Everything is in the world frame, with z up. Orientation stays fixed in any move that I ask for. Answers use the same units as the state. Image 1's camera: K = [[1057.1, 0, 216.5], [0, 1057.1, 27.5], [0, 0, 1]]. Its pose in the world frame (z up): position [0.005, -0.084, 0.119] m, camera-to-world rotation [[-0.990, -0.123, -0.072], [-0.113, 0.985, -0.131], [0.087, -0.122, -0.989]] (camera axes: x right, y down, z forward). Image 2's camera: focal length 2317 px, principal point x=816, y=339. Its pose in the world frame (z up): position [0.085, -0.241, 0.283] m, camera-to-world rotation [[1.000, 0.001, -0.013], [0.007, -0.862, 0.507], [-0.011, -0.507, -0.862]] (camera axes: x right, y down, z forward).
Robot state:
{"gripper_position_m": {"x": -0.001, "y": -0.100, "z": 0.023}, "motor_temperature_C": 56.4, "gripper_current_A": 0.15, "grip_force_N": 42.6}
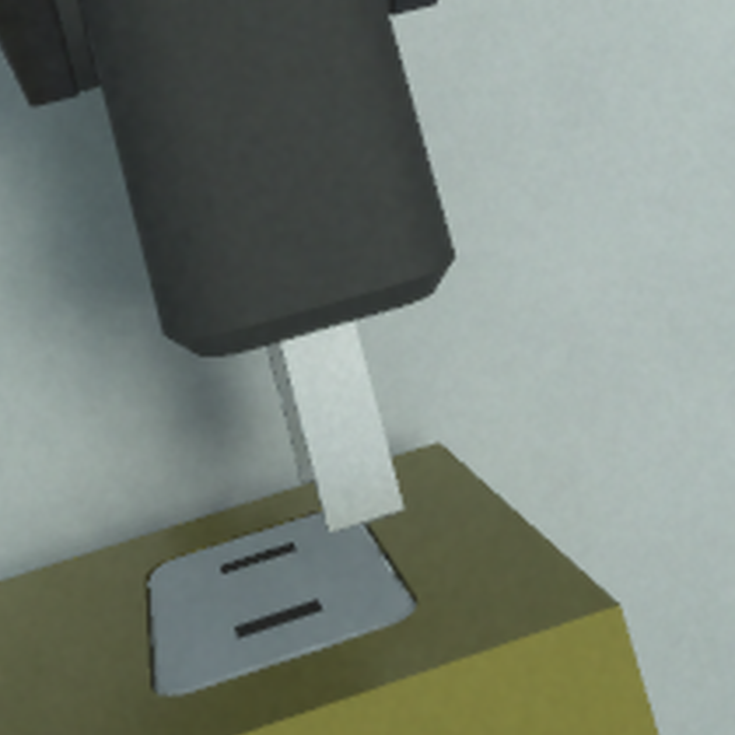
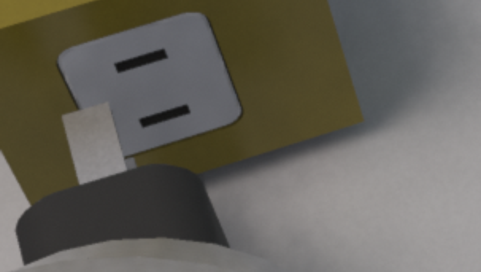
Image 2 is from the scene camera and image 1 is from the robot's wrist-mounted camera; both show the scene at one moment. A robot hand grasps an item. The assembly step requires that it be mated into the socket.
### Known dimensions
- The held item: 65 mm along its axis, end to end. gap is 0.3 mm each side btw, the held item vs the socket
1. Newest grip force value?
42.6 N

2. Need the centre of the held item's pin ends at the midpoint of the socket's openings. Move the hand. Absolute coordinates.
{"x": 0.006, "y": -0.092, "z": 0.024}
